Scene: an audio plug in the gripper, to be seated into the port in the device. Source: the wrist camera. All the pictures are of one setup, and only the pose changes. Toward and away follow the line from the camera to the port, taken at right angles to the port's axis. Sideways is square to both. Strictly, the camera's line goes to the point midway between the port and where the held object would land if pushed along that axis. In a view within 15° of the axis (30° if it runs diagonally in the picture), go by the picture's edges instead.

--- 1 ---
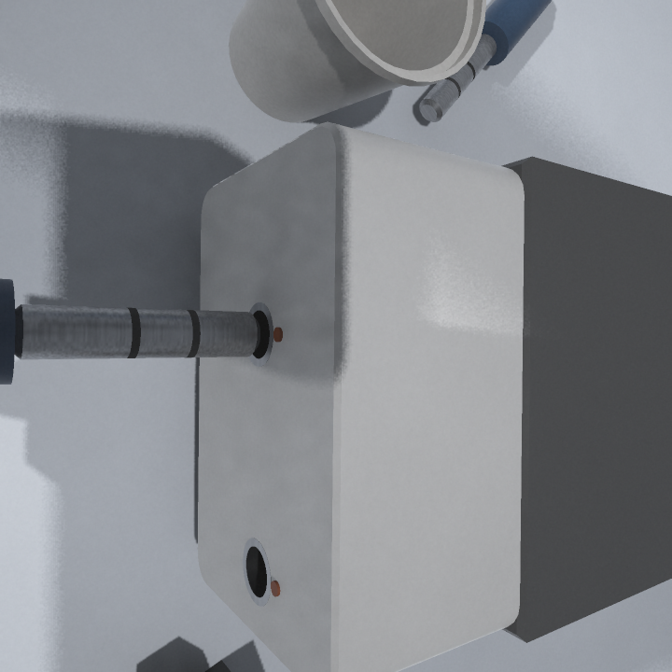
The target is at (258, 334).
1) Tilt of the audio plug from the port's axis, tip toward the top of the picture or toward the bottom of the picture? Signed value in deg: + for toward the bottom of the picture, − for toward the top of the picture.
0

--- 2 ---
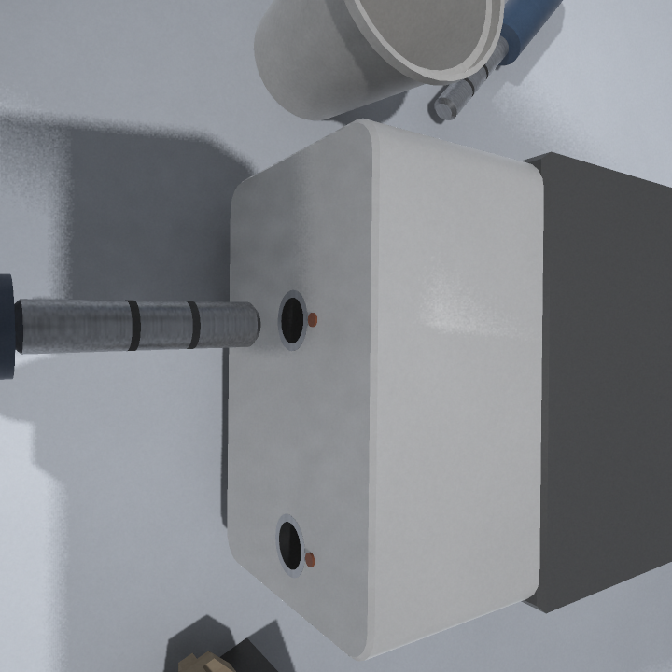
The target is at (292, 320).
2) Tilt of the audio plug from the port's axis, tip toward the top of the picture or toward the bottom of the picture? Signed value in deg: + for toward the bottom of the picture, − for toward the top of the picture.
-2

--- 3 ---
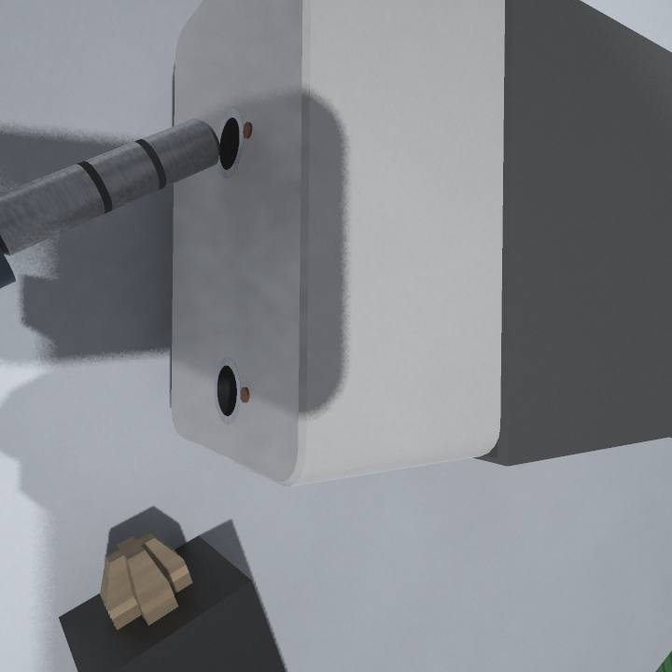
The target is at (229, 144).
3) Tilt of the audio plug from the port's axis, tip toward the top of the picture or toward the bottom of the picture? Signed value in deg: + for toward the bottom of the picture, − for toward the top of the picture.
-29

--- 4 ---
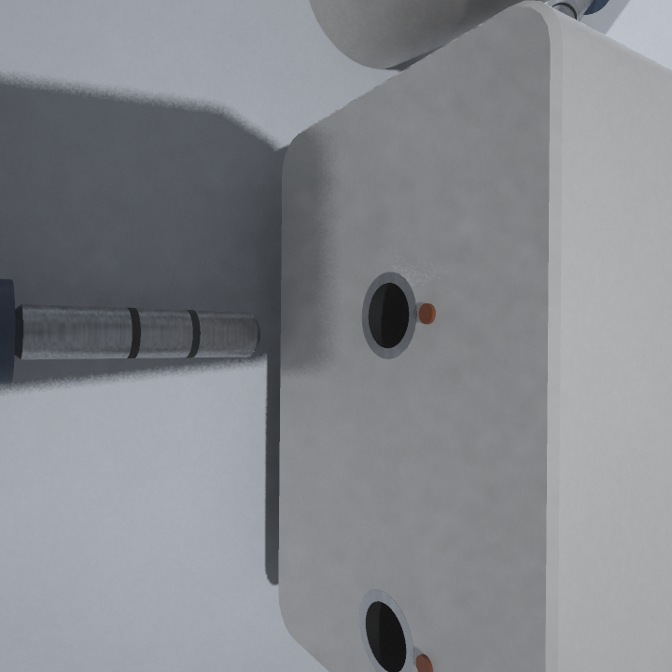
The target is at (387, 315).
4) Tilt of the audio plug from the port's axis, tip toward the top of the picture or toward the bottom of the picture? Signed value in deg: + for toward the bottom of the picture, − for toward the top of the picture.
0

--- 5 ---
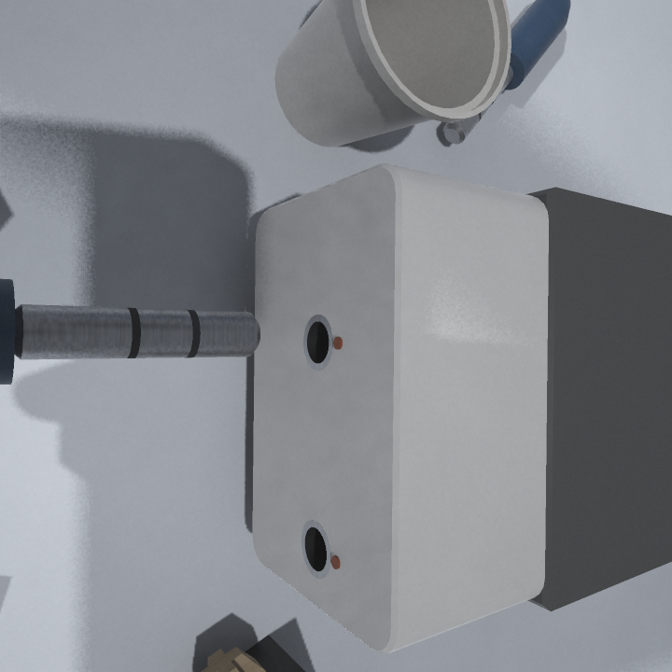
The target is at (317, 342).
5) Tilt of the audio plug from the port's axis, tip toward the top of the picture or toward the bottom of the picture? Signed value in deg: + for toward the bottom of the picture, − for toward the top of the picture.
0

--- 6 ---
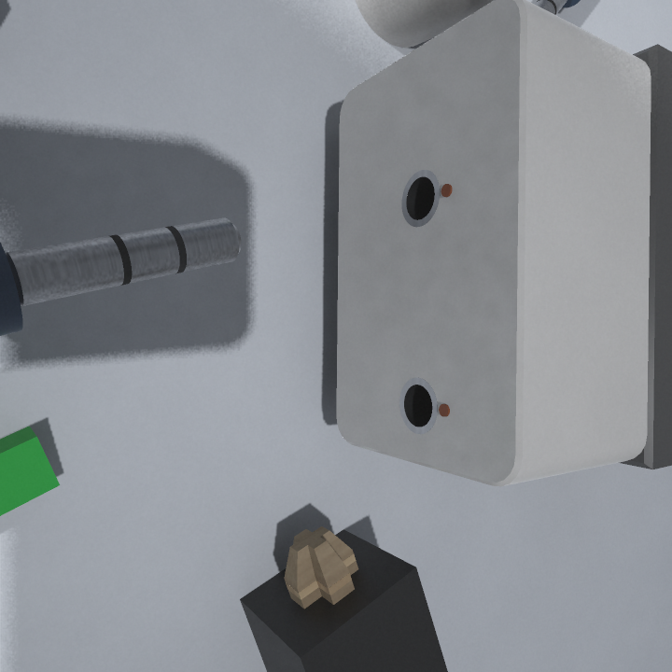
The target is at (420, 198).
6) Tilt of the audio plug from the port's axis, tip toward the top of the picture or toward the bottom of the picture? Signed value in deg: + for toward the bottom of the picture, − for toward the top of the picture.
-14
